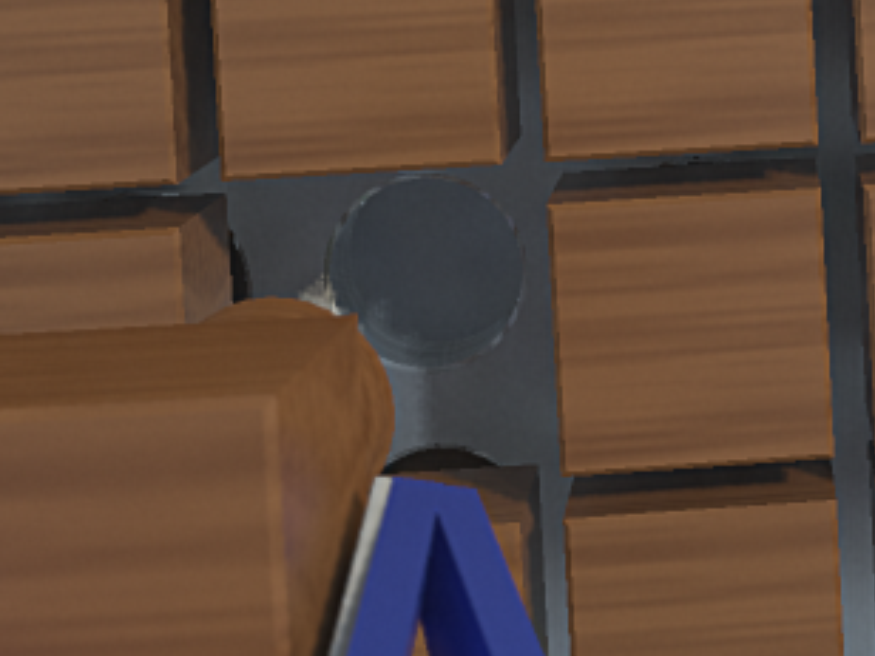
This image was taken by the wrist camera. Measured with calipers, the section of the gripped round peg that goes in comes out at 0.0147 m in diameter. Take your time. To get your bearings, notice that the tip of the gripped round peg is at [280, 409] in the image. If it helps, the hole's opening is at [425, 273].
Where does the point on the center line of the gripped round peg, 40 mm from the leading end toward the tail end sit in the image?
[91, 601]
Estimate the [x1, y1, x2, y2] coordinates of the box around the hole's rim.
[329, 179, 521, 368]
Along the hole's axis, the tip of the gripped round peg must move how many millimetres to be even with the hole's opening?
Hard to tell from nearly end-on: about 61 to 87 mm. A side view would help.
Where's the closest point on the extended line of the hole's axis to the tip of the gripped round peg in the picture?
[270, 500]
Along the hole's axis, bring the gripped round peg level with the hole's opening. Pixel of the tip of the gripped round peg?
[433, 212]
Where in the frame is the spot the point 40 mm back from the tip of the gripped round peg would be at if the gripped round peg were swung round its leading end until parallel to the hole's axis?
[131, 604]
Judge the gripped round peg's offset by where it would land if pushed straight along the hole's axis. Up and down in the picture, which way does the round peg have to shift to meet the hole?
Down
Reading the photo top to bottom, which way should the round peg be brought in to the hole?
Toward the bottom
